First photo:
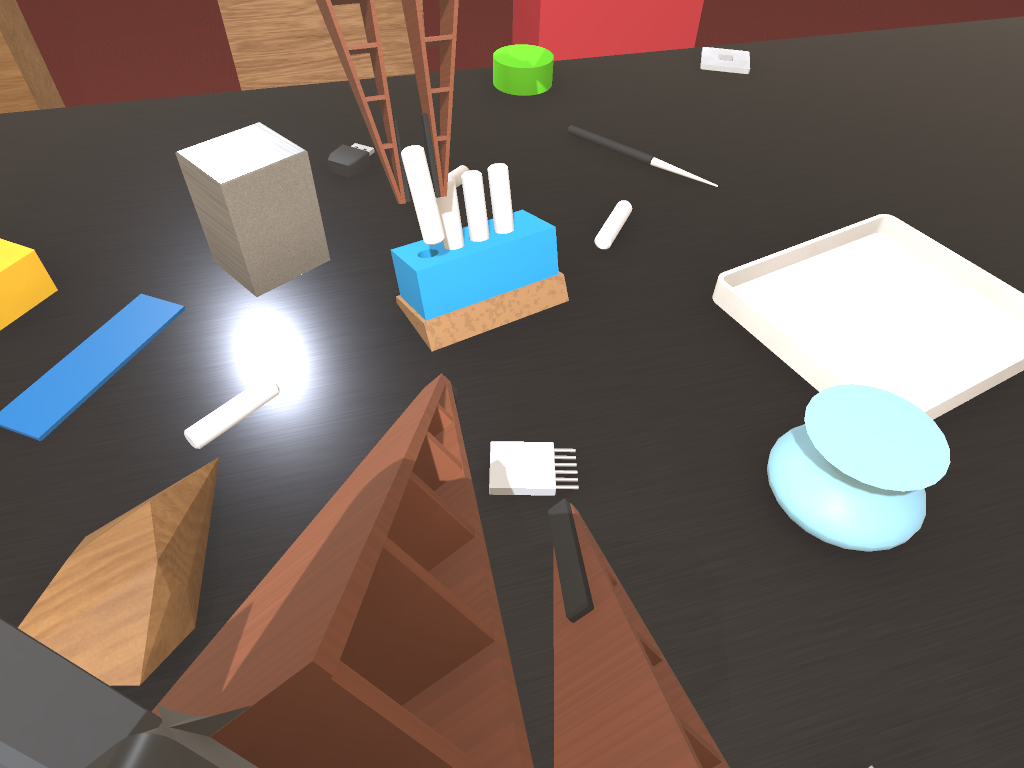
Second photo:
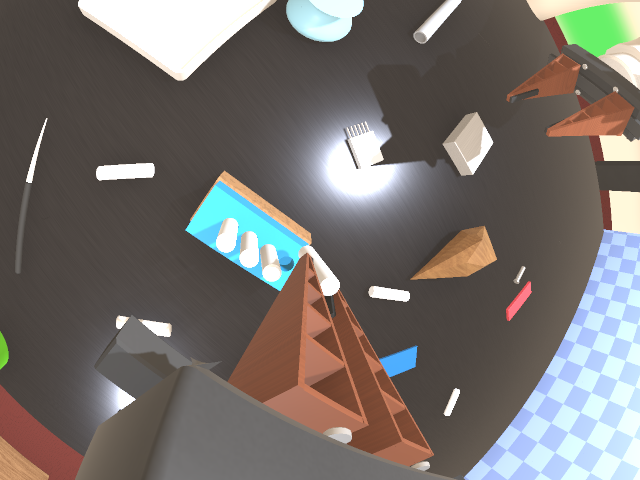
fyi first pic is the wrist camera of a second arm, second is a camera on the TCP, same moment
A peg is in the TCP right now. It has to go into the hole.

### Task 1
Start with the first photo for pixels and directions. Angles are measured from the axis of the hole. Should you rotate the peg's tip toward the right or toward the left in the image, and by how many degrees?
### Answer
Toward the left, 4°
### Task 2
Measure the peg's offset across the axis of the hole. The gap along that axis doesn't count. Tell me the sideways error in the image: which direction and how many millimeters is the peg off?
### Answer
Right, 3.8 mm
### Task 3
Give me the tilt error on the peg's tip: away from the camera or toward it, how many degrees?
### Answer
Away from the camera, 3°
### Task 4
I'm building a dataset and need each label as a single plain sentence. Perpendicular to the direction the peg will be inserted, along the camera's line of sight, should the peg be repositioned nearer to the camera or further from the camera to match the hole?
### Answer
It should be repositioned further from the camera.
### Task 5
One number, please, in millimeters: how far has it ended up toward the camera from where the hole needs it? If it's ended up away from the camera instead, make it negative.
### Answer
+13.7 mm
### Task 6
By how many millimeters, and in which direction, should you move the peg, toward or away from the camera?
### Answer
13.7 mm away from the camera
